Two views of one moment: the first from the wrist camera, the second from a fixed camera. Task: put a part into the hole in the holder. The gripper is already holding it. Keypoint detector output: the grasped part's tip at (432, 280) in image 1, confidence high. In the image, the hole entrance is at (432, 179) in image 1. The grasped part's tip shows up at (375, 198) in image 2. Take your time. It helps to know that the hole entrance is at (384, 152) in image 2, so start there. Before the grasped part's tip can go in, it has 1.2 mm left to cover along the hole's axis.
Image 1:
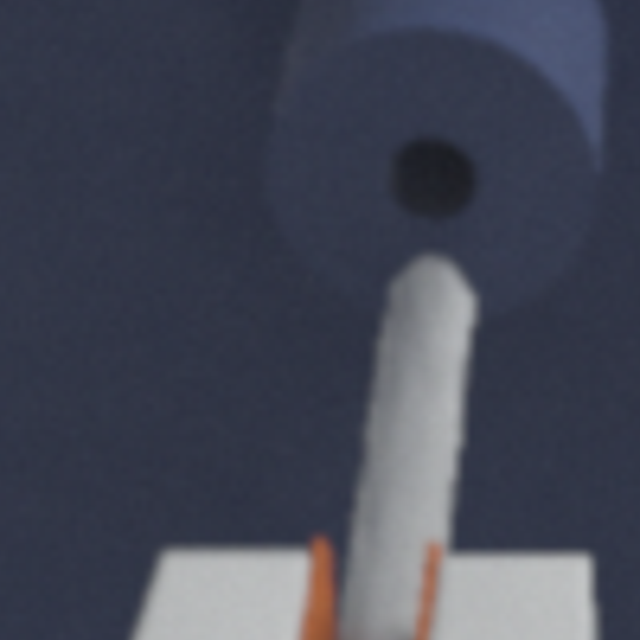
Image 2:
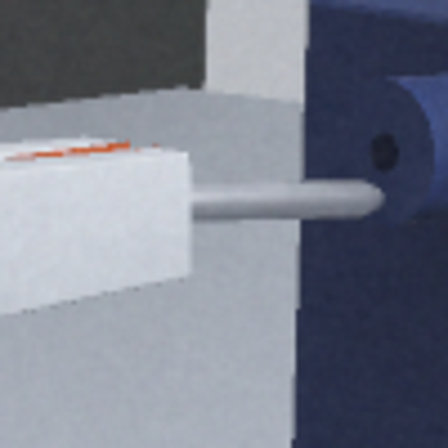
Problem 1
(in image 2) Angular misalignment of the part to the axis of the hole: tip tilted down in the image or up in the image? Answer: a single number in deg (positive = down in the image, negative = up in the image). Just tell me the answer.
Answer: 3
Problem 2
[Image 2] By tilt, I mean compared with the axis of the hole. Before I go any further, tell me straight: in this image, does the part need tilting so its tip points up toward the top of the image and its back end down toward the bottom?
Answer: Yes
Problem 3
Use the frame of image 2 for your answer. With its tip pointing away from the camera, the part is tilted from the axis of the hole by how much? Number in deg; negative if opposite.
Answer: 1
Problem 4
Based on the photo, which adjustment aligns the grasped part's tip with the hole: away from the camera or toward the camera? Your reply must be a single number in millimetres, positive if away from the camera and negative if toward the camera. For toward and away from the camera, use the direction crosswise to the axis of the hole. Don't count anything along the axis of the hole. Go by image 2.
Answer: -1
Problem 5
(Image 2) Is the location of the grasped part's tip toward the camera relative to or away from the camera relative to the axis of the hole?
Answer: away
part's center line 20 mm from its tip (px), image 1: (409, 462)
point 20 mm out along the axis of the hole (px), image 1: (405, 372)
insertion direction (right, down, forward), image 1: [0.00, -0.65, 0.76]
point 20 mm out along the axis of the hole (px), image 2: (264, 162)
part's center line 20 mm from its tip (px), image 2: (256, 201)
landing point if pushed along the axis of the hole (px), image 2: (382, 197)
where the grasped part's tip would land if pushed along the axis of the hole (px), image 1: (433, 269)
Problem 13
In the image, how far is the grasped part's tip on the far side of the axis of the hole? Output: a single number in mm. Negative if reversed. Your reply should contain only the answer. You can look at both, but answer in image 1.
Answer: 6
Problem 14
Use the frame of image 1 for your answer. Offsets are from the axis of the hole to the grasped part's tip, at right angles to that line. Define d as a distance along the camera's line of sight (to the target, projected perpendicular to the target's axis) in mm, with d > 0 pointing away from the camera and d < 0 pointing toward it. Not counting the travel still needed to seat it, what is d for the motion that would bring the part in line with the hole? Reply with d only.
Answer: -6
